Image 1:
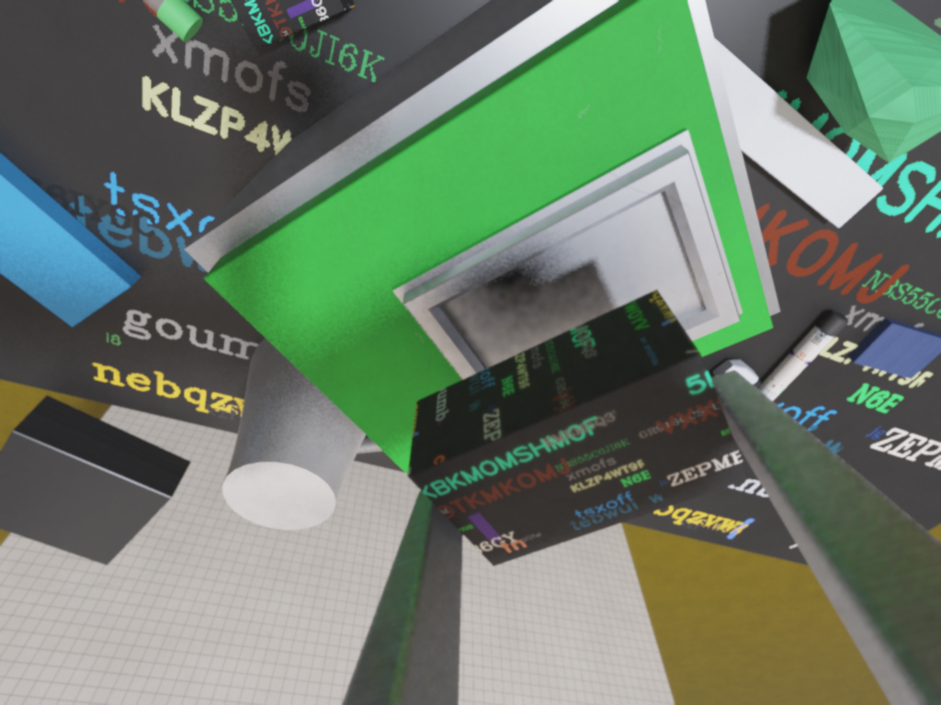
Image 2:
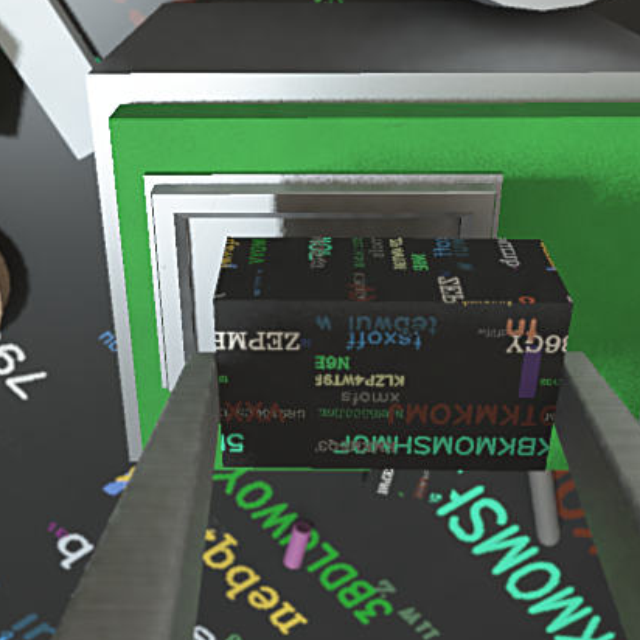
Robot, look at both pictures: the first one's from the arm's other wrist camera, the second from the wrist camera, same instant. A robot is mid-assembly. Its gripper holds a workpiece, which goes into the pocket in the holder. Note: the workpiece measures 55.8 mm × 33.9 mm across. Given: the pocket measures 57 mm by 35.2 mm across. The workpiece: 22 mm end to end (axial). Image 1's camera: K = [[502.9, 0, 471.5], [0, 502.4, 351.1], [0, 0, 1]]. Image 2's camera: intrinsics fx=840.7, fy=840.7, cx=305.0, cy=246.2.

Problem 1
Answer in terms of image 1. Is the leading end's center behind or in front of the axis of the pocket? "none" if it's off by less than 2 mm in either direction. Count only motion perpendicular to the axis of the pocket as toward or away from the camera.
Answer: Behind

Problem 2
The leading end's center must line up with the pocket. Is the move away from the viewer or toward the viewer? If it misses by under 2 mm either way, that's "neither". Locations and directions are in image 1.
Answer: Toward

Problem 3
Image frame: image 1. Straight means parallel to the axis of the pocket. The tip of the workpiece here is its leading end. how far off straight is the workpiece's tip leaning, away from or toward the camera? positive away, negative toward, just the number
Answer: +3°

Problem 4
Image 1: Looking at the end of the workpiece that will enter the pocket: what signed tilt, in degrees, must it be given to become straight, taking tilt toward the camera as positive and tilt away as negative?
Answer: 3°

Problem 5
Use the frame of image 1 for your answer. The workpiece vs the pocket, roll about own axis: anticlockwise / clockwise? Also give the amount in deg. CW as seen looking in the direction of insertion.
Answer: 0°

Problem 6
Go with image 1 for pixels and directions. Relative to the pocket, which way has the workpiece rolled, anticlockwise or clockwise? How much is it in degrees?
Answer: 0°
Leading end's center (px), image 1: (561, 401)
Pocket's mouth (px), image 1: (575, 312)
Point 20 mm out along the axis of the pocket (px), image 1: (593, 363)
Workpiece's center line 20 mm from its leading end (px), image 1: (577, 468)
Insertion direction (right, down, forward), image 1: [-0.02, -0.61, 0.79]
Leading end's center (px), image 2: (379, 318)
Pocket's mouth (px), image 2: (322, 297)
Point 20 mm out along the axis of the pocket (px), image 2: (324, 346)
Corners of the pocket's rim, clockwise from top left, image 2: (183, 222), (463, 221), (451, 368), (194, 368)
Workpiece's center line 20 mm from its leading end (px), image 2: (386, 382)
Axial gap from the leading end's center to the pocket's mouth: 20 mm
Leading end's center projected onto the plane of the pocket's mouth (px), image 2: (372, 270)
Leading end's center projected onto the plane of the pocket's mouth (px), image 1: (548, 348)

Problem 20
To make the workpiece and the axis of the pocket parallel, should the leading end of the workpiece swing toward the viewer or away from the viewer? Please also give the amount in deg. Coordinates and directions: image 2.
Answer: Away, 3°

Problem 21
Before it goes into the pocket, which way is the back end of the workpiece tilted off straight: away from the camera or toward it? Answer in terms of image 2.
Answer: The back end is tilted 3° away from the camera.

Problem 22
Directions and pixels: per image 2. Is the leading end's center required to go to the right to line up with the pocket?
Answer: No

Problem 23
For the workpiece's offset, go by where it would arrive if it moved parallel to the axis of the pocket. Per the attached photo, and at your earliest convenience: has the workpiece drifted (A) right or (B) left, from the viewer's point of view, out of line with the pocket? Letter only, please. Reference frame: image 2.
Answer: A
